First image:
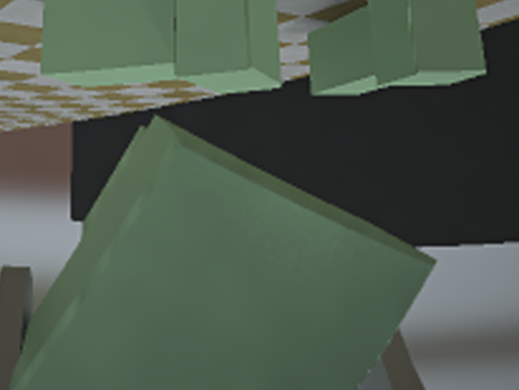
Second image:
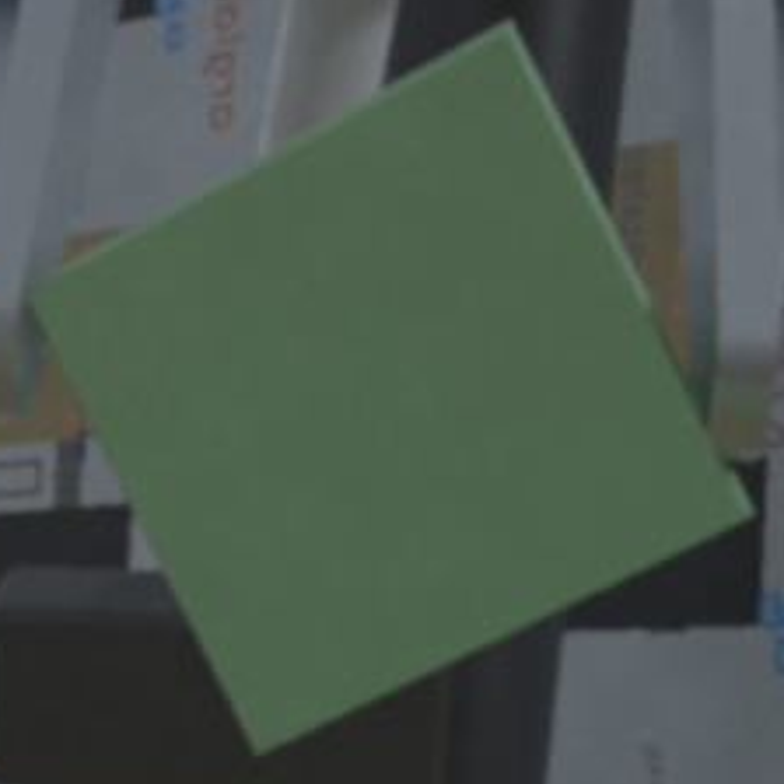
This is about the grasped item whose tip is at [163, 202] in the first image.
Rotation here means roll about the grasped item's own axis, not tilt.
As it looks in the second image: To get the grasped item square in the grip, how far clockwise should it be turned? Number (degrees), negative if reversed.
+31
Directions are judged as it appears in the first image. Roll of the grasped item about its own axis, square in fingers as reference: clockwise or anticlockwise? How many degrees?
clockwise, 31°
